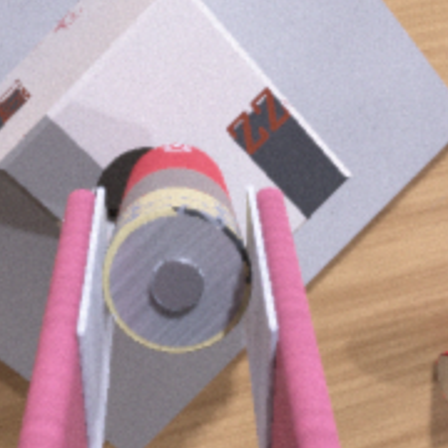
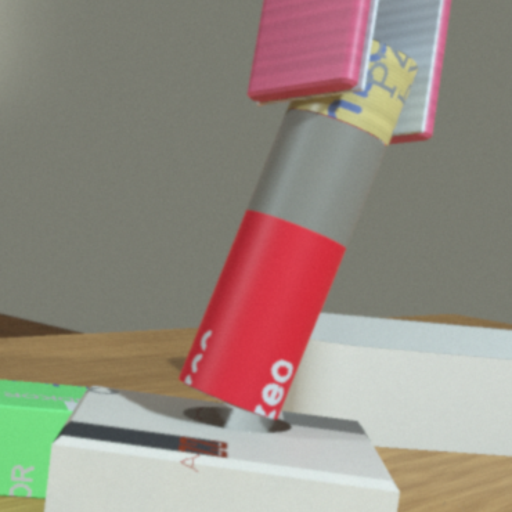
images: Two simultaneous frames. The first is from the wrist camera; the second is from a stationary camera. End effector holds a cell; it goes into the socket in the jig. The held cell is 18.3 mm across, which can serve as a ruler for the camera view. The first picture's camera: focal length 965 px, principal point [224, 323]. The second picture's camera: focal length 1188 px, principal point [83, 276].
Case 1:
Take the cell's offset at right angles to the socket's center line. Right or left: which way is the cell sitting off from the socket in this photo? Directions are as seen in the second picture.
left

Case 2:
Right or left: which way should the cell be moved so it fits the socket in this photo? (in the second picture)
right

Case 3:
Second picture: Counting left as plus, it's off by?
2.1 mm

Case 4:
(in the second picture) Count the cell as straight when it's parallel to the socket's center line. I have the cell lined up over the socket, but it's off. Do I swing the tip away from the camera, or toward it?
Away from the camera.

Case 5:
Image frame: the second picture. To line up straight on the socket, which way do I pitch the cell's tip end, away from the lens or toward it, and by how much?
Away from the lens, 7°

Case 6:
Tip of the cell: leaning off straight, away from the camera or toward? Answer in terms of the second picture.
Toward

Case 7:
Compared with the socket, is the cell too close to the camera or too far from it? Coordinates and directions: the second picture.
Too close

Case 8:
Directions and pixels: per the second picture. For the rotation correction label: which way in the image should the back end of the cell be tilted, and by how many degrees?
Left, 15°
